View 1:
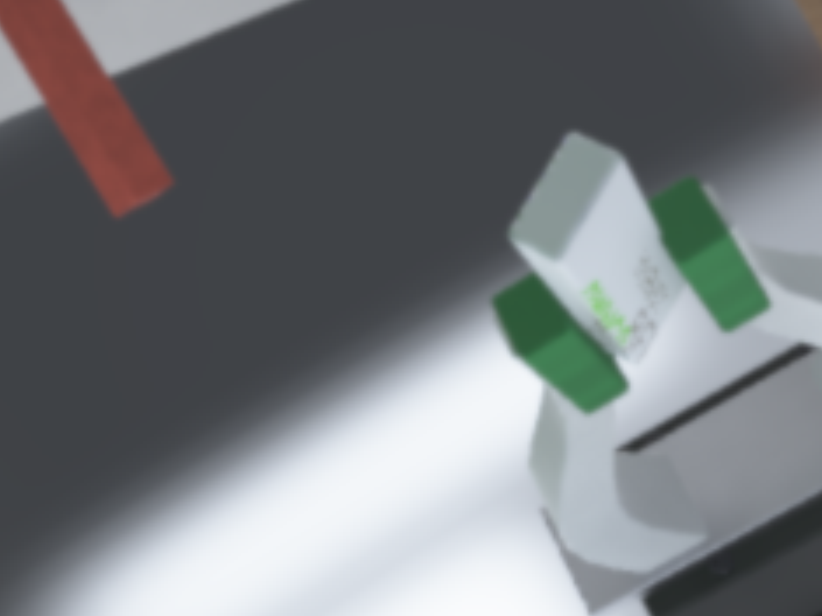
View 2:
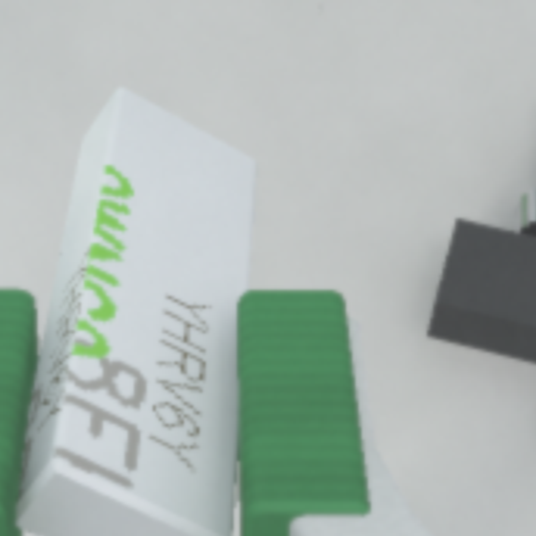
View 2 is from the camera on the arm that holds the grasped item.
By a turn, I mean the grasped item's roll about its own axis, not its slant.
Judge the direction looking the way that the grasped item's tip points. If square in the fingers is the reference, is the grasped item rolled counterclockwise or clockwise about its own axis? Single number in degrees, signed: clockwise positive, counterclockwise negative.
31
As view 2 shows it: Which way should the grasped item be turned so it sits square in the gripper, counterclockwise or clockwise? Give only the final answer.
Counterclockwise
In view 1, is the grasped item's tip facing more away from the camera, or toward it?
Toward
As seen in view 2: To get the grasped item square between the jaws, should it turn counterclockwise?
Yes
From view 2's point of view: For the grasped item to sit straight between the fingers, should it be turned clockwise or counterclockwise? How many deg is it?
31° counterclockwise
